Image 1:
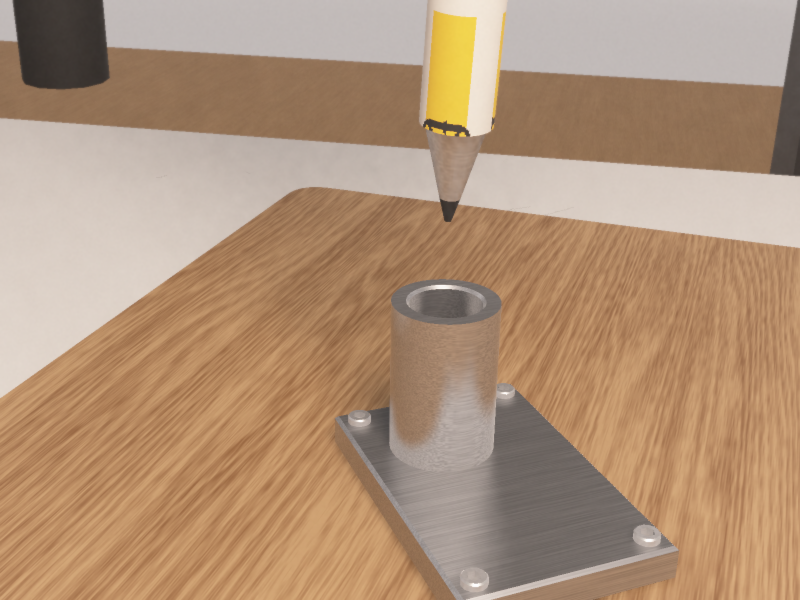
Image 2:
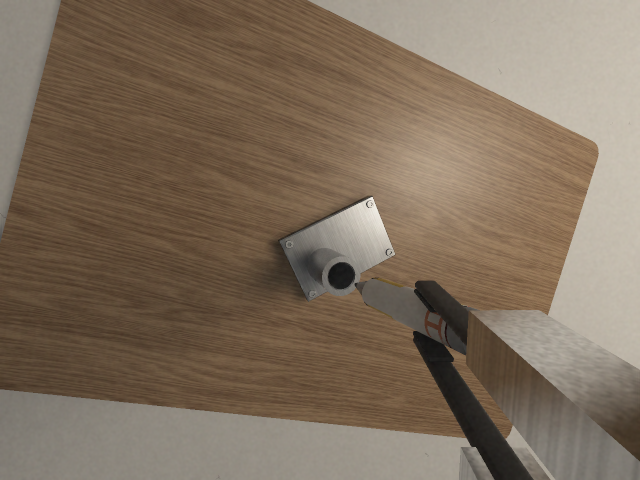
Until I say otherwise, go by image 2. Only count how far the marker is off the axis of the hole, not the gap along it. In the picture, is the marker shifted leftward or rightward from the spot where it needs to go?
It's shifted rightward.
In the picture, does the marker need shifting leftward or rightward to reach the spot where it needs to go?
It needs shifting leftward.
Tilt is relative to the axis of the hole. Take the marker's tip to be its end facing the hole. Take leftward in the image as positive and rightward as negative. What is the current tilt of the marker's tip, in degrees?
5°
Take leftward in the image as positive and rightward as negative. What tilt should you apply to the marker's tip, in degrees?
-5°
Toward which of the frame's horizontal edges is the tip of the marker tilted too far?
Toward the bottom edge
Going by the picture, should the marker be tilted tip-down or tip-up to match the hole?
tip-up
